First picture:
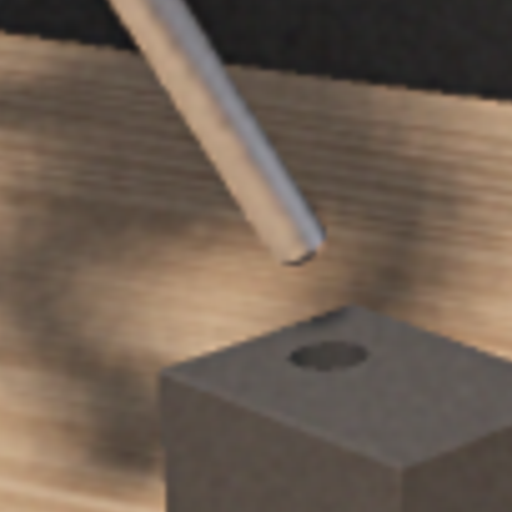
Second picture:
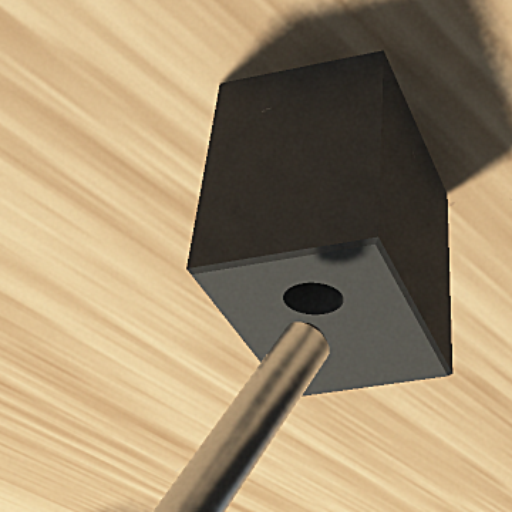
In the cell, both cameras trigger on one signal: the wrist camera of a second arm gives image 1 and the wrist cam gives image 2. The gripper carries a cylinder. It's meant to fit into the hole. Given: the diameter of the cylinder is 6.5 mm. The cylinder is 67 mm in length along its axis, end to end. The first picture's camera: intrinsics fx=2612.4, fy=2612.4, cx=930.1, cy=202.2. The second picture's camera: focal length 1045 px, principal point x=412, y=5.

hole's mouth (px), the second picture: x=313, y=299
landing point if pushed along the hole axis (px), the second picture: x=316, y=271
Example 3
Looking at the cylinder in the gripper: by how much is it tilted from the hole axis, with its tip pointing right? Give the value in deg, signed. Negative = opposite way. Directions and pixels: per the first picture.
28
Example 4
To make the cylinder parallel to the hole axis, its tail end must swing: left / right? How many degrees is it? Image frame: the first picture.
right, 28°
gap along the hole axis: 9.4 mm
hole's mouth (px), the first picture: x=329, y=355
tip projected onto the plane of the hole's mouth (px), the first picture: x=310, y=334
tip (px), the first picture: x=306, y=255
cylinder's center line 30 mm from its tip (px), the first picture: x=162, y=25
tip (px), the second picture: x=311, y=335
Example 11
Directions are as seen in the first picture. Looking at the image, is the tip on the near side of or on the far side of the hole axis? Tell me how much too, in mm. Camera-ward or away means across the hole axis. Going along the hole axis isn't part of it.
far side, 6.8 mm
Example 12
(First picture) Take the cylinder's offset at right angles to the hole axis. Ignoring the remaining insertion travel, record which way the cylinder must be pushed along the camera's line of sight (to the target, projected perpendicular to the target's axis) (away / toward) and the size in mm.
Toward, 6.8 mm
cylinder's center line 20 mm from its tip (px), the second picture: x=225, y=458
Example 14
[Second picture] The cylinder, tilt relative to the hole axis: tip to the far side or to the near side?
far side
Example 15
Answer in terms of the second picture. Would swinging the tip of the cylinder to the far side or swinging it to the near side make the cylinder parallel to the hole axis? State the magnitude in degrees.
near side, 10°
